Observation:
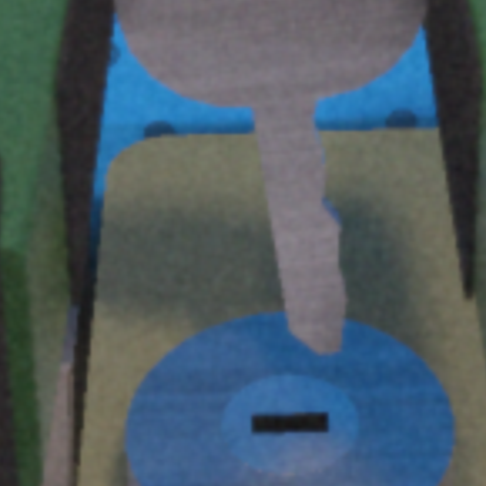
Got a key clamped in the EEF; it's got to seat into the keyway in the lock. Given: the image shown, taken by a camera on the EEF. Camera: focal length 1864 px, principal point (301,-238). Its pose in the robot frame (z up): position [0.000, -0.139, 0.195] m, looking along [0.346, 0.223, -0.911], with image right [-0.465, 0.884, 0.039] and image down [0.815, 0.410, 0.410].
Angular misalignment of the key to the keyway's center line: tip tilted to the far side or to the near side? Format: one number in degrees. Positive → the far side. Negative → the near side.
-2
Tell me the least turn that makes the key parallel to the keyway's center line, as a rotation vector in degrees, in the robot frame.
[-1, 2, -7]
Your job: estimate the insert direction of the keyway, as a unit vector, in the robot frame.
[0.88, 0.47, 0.00]
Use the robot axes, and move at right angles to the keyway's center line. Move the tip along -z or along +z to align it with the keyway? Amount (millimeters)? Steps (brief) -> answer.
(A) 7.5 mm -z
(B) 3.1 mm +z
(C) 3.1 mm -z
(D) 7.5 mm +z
Move right ≈ -3.6 mm, along [-0.47, 0.88, 0.04]
Move to the far side ≈ -3.2 mm, along [-0.02, 0.04, -1.00]
z: -3.6 × 0.04 + -3.2 × -1.0 = 3.1 mm
Answer: B
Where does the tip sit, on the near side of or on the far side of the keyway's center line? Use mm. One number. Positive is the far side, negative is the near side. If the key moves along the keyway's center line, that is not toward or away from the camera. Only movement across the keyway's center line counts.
3.2
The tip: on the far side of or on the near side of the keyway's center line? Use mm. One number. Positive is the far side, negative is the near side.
3.2
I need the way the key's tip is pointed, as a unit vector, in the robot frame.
[0.82, 0.58, 0.04]
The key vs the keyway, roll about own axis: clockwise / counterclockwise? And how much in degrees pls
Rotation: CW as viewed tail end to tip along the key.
1° clockwise
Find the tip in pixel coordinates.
(329,346)
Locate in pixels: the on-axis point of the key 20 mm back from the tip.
(300,163)
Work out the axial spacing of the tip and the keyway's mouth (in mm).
6.2
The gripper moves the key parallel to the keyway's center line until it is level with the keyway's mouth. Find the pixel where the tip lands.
(328,398)
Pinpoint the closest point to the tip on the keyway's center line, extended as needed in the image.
(289,370)
